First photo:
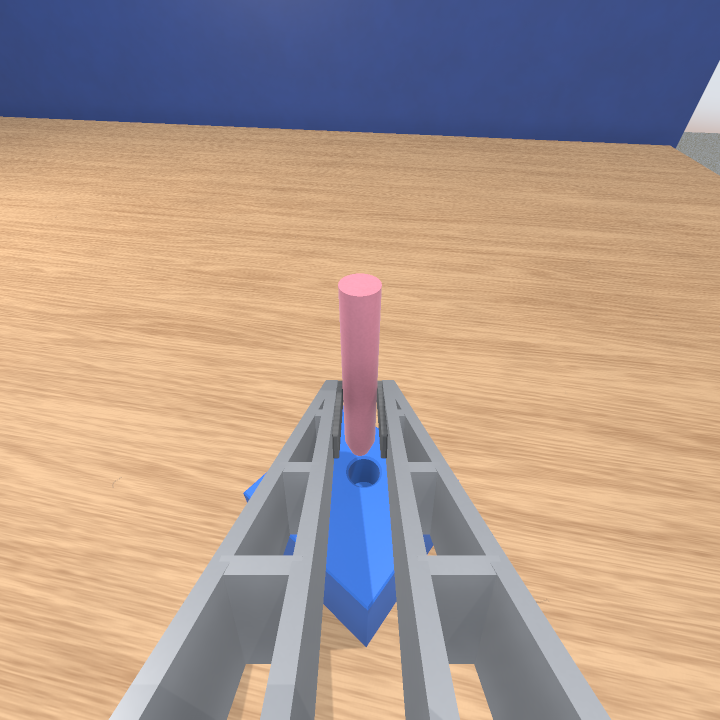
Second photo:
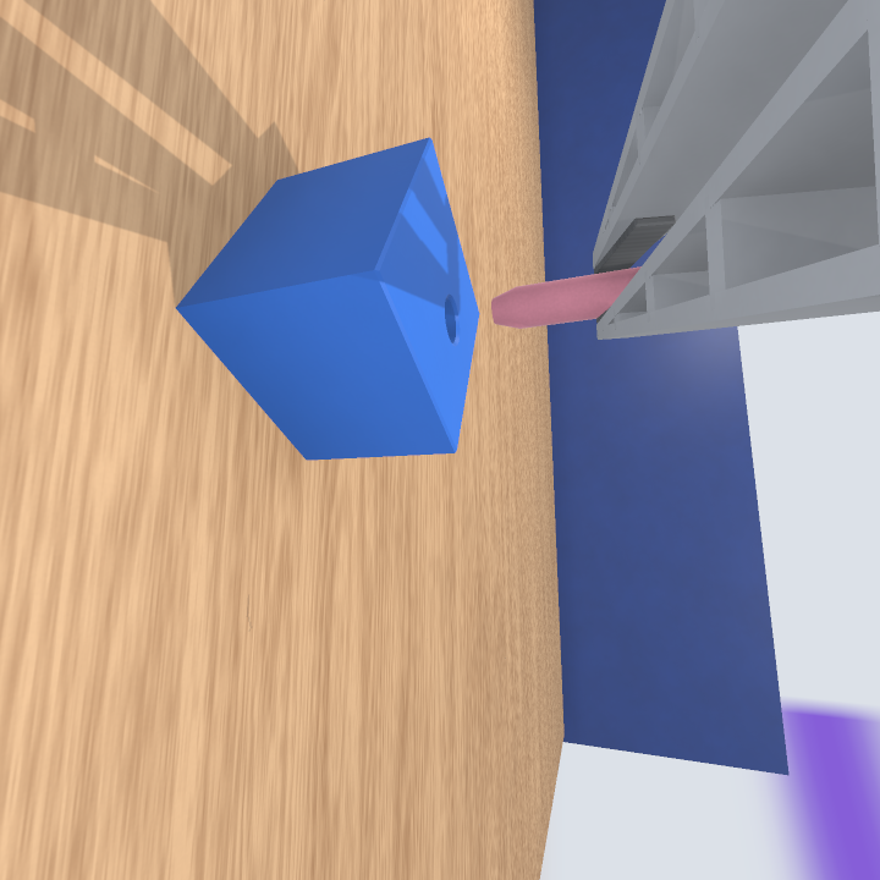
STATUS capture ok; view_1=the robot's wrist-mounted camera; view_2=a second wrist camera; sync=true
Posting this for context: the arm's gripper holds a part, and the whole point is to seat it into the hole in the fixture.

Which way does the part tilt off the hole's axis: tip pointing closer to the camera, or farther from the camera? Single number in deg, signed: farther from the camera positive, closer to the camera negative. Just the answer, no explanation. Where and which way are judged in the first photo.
0.0
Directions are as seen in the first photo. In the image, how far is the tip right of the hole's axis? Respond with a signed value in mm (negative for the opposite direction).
-1.7
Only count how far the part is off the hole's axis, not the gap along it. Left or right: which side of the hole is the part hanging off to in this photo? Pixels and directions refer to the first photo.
left
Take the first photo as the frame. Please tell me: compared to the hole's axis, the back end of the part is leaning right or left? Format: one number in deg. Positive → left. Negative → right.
0.0
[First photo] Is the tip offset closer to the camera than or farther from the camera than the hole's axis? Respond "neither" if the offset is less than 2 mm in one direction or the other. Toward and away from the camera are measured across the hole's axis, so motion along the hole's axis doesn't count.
farther
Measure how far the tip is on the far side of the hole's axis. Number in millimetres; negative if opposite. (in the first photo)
3.1
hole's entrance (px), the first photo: (364, 471)
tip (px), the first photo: (359, 448)
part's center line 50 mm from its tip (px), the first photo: (359, 349)
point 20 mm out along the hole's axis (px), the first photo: (364, 441)
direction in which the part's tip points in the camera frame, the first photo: [0.00, 0.74, 0.67]
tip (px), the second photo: (494, 311)
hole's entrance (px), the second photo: (452, 320)
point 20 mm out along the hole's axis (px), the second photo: (523, 310)
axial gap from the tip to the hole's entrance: 11.4 mm
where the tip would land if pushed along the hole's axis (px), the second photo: (455, 317)
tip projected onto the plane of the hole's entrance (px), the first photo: (359, 464)
